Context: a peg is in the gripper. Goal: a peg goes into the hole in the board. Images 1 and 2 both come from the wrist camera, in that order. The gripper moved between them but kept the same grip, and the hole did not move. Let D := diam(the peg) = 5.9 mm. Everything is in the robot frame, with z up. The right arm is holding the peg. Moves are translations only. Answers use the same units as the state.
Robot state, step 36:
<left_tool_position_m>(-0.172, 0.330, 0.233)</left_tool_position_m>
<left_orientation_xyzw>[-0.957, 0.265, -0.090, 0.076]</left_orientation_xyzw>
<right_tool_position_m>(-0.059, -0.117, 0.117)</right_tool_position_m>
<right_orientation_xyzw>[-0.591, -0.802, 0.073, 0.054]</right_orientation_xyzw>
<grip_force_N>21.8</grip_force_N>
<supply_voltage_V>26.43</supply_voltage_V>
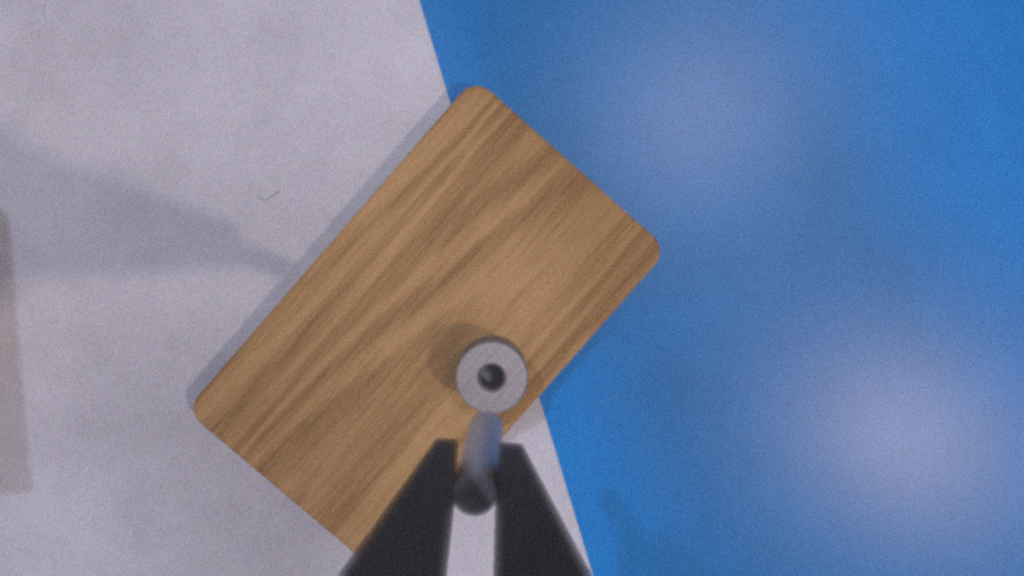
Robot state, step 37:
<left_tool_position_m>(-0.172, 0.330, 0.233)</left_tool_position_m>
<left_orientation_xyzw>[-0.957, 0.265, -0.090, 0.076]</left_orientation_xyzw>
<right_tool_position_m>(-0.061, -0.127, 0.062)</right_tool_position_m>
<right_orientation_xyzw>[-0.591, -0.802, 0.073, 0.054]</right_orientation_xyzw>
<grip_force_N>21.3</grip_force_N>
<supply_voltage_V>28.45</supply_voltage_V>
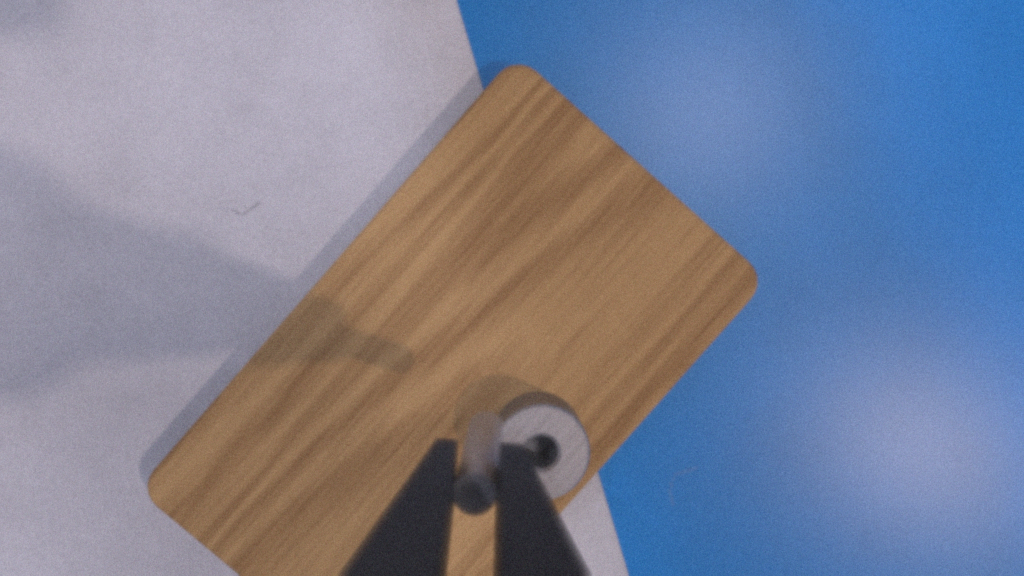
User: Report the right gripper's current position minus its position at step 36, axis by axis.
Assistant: (-0.002, -0.010, -0.055)
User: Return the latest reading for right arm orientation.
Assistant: [-0.591, -0.802, 0.073, 0.054]
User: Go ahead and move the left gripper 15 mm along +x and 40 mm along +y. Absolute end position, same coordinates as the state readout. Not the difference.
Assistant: (-0.157, 0.370, 0.233)
